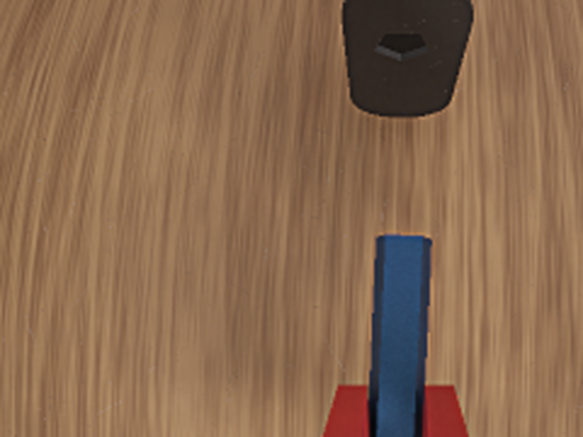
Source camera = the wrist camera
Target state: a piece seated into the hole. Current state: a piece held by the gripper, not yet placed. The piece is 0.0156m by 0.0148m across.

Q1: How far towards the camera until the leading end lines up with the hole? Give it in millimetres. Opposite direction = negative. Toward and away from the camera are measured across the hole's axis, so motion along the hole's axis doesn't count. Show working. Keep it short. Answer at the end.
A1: Leading end at [403, 237], hole at [402, 46]
Gap along the axis ≈ 59.0 mm
Pushed straight in, it lands at [404, 47]
Its miss has a component of 1.2 px farther from the camera
Scale that way ≈ 1.69 px/mm
Offset = 1.2 / 1.69 = 0.7 mm
Answer: +0.7

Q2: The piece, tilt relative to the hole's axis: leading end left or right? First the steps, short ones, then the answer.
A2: Leading end at [403, 237]
50 mm back along its center line: [395, 419]
If it were straight, that would be at [401, 423]
The difference has a component of 6.3 px left
At about 3.72 px/mm, that's 6.3 / 3.72 = 1.7 mm
Its tail end leans asin(1.7 / 50) = 2° that way, so its leading end points right
Answer: Right

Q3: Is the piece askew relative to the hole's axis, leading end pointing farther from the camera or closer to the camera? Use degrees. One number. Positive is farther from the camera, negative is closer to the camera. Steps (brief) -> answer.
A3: If it were straight, the piece would be seen about 79° from end-on
It's seen about 85° from end-on
Its tail end leans 85 - 79 = 6° farther from the camera, so its leading end points closer to the camera
Answer: -6

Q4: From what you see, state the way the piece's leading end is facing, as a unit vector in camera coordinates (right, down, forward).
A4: [0.04, -1.00, 0.06]

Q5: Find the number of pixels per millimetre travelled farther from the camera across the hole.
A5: 1.7

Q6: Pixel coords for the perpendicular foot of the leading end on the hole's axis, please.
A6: [401, 236]
